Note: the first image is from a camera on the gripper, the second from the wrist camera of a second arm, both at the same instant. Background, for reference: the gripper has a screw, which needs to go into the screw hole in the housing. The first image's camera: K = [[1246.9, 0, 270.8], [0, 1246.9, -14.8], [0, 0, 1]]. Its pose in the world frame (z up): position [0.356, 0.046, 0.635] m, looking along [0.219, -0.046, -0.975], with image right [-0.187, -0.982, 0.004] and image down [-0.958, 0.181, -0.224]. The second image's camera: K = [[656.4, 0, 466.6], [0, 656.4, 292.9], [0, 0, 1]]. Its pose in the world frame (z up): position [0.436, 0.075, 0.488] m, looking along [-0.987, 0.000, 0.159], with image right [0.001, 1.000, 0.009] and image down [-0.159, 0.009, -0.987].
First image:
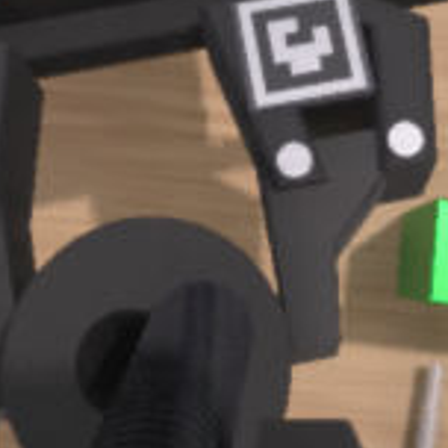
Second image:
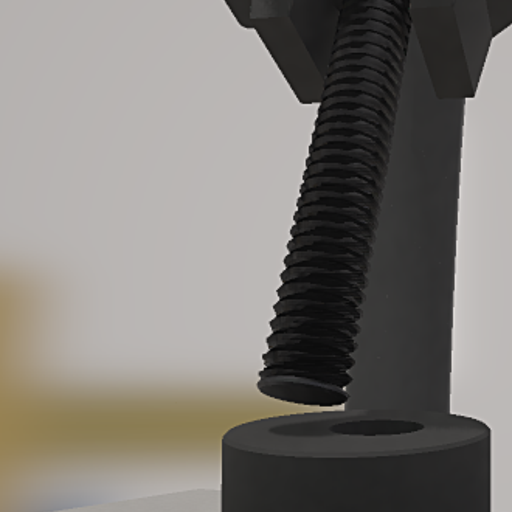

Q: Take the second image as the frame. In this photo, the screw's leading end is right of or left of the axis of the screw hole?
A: Left

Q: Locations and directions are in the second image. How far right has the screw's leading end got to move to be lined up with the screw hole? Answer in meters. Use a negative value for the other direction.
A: 0.0095

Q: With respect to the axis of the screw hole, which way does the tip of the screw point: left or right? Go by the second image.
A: Left

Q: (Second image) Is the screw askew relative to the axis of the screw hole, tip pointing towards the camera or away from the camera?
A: Towards

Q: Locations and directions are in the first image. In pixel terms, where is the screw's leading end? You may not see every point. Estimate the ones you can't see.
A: [202, 329]

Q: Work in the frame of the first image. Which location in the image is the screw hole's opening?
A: [128, 363]

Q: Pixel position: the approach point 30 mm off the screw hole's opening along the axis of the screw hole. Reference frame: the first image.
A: [90, 346]

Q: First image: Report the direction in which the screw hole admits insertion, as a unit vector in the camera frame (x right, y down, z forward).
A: [0.01, 0.34, 0.94]

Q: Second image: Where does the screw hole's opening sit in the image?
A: [376, 427]

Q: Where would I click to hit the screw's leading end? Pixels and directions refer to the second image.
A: [302, 396]

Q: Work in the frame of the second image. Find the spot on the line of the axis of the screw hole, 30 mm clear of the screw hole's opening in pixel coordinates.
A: [378, 198]

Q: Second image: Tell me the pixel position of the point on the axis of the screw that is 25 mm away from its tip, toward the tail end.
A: [336, 223]

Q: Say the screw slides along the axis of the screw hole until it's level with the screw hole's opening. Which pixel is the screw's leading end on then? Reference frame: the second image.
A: [301, 429]

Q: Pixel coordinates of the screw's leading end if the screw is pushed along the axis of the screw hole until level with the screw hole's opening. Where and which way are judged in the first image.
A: [204, 332]
